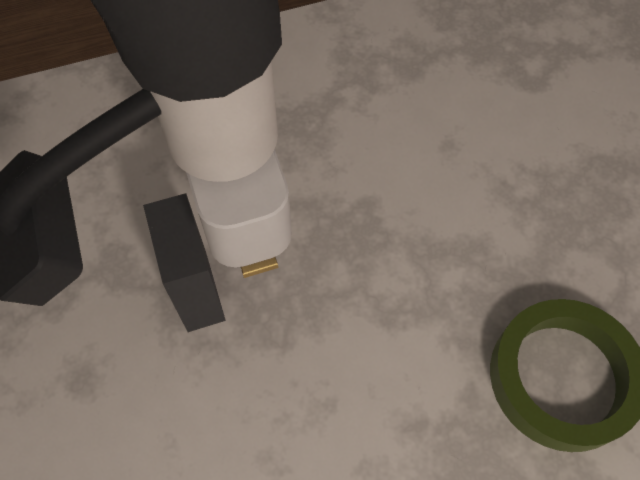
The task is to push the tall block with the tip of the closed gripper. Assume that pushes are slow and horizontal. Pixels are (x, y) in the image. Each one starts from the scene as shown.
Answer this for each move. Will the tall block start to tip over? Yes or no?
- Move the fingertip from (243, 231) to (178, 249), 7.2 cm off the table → Yes
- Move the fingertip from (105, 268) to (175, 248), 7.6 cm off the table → Yes
